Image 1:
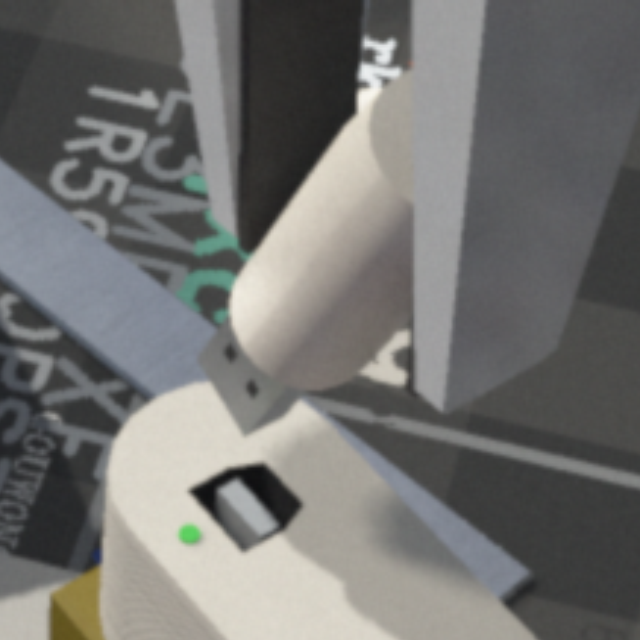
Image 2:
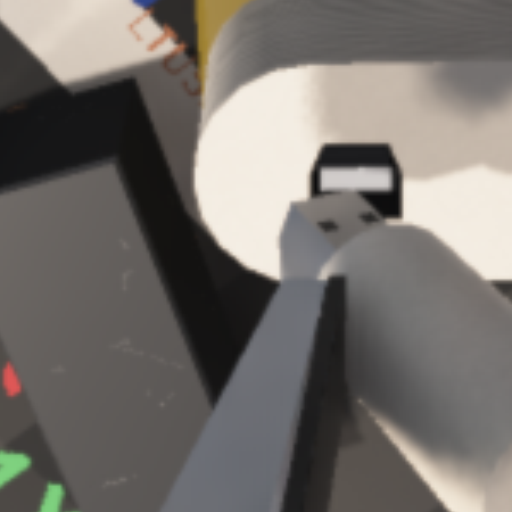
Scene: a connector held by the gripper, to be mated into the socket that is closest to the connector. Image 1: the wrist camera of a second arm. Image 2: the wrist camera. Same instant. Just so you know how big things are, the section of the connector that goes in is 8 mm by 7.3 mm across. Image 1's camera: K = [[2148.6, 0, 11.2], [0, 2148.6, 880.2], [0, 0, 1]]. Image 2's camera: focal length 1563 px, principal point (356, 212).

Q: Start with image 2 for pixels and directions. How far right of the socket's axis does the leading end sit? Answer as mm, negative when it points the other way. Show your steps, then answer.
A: Leading end at (322, 234), socket at (355, 182)
Gap along the axis ≈ 12.0 mm
Pushed straight in, it lands at (319, 170)
Its miss has a component of 35.1 px left
Scale that way ≈ 11.0 px/mm
Offset = 35.1 / 11.0 = 3.2 mm
So: -3.2

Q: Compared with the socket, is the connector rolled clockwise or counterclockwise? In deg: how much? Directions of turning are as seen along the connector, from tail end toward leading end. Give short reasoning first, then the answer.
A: Across its leading end, its midline runs from (277, 243) to (365, 225)
Matched to the socket, that would run from (277, 243) to (365, 225)
So it's rolled about 0°
So: 0°

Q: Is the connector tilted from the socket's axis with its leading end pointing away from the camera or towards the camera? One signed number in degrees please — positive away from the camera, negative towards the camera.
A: 1

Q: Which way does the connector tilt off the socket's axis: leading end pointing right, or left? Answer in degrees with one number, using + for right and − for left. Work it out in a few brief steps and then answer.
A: Leading end at (322, 234)
30 mm back along its center line: (491, 412)
If it were straight, that would be at (331, 449)
The difference has a component of 163.0 px right
At about 14.83 px/mm, that's 163.0 / 14.83 = 11.0 mm
Its tail end leans asin(11.0 / 30) = 22° that way, so its leading end points left
So: -22

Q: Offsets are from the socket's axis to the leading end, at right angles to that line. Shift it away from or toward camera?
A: Away

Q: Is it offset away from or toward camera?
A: Toward
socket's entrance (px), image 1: (249, 502)
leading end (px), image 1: (252, 382)
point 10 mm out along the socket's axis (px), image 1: (260, 428)
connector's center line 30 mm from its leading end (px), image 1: (392, 209)
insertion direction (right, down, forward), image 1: [0.00, 0.48, 0.88]
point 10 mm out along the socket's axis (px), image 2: (360, 235)
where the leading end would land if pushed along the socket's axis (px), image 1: (240, 472)

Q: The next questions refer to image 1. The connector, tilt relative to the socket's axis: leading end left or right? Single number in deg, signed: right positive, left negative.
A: -16
